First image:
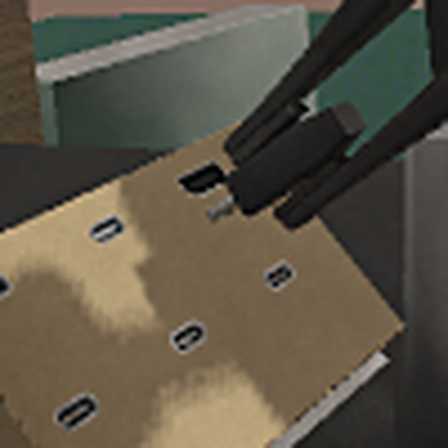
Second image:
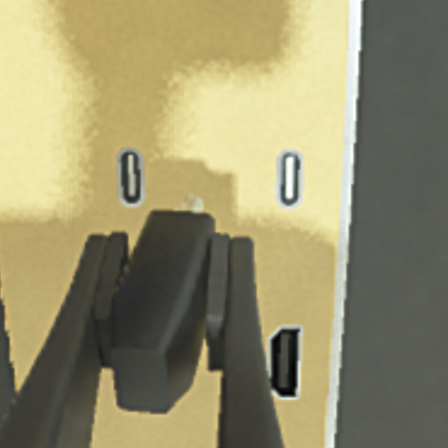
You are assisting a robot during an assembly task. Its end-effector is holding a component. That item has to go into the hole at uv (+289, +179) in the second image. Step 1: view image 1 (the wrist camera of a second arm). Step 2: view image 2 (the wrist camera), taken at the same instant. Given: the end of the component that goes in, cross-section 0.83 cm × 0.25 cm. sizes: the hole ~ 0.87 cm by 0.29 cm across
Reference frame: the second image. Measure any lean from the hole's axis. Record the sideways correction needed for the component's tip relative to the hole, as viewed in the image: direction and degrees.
Left, 6.1°
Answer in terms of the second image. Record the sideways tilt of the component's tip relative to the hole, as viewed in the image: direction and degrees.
Right, 6.1°
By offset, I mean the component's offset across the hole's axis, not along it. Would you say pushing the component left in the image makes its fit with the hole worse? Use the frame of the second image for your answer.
Yes
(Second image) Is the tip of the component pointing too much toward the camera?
Yes
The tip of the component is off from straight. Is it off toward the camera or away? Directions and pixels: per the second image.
toward
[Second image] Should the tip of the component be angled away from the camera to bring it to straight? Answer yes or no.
yes
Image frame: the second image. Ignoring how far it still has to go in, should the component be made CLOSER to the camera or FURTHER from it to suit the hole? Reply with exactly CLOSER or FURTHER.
FURTHER
